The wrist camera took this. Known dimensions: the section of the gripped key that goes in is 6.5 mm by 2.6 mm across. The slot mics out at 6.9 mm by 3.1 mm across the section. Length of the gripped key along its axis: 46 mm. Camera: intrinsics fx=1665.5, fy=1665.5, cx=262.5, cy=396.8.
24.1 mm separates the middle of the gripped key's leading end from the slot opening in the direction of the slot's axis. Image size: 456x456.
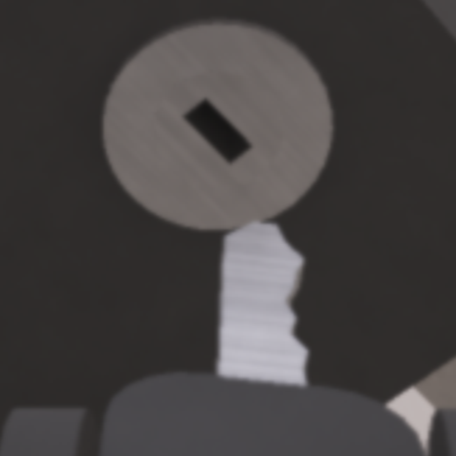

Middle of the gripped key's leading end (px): (262, 237)
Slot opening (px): (218, 131)
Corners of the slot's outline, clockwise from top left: (181, 116), (206, 96), (253, 146), (229, 164)
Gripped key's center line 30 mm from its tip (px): (262, 445)
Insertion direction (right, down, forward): [-0.05, -0.60, 0.80]
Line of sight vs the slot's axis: 28°
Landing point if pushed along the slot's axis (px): (250, 104)

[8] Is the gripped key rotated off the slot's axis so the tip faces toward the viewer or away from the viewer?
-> Away

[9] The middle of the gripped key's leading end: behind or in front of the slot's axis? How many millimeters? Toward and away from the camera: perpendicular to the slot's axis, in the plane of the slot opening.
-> In front, 3 mm

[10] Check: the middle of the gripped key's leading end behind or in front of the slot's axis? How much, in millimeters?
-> In front, 3 mm

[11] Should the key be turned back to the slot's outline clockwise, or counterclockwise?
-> clockwise

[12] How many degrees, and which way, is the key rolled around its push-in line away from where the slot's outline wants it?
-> 42° counterclockwise.

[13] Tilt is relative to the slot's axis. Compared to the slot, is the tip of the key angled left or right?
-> Right.
